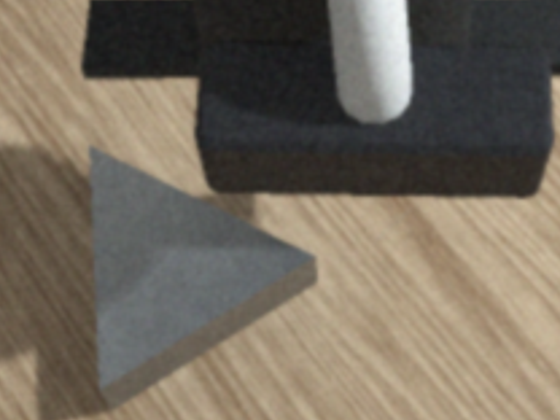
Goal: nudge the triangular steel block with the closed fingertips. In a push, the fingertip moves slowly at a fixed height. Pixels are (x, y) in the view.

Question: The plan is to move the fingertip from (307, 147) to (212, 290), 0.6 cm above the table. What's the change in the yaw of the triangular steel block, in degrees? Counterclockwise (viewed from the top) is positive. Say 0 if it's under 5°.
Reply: -30
